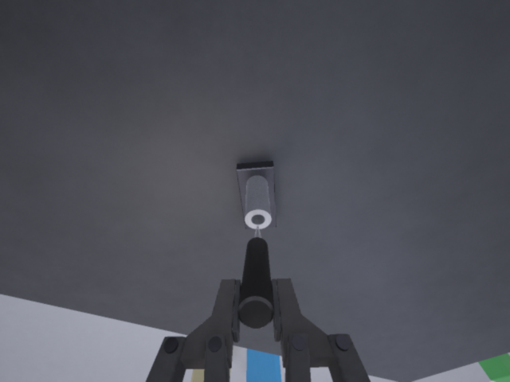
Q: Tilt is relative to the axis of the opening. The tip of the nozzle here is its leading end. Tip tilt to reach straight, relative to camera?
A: 26° toward the camera.

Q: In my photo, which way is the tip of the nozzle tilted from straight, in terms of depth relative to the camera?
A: Away from the camera

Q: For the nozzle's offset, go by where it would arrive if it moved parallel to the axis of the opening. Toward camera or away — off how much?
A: 6.9 mm away from the camera.

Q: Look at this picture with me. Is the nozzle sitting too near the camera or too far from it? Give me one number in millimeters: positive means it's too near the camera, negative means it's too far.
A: -6.9 mm

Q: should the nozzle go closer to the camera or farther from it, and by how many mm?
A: closer to the camera, 6.9 mm
